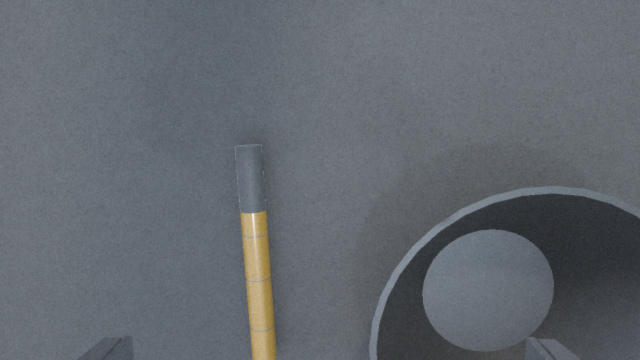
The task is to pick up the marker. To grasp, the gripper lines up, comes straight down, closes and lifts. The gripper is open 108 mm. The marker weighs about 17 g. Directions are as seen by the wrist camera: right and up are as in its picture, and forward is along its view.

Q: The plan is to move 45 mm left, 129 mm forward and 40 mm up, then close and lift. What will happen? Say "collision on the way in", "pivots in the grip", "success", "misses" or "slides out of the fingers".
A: misses

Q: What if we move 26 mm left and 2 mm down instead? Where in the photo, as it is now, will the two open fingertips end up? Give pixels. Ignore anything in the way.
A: (39, 356) and (428, 358)

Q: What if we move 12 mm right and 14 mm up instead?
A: (178, 300) and (569, 301)
